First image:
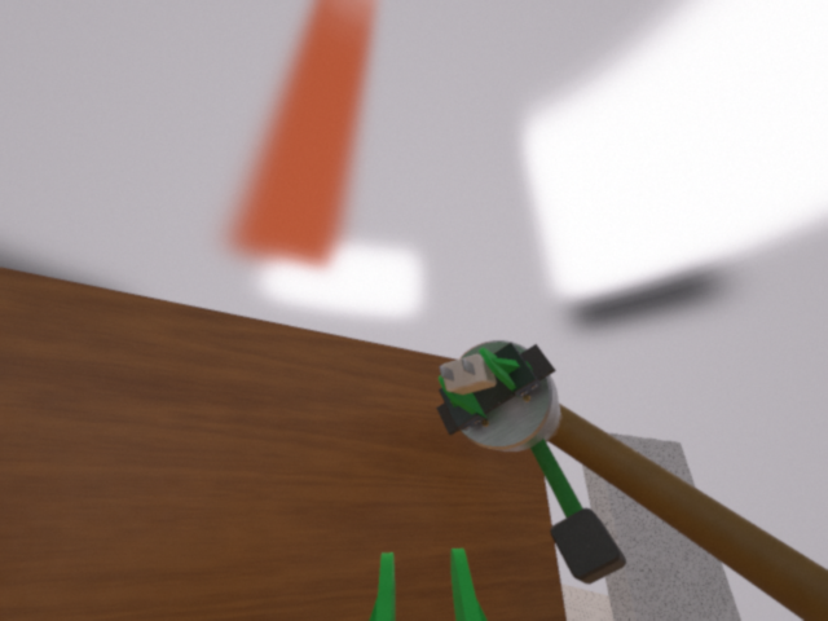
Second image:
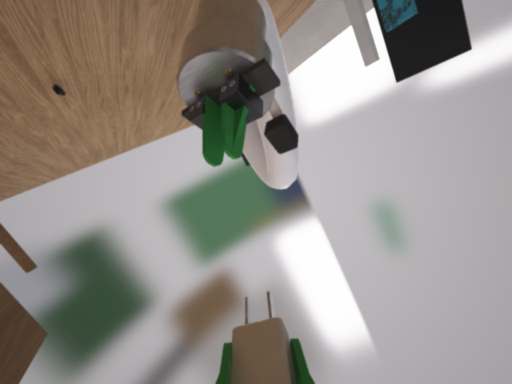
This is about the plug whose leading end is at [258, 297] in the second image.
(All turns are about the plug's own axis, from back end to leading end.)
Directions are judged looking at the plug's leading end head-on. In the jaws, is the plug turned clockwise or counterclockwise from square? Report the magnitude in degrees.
clockwise, 17 degrees

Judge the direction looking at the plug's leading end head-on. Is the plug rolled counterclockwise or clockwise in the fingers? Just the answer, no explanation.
clockwise

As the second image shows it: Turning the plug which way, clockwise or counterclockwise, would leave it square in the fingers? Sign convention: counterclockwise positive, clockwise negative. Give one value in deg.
-17

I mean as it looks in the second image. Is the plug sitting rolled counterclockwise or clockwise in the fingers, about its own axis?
counterclockwise
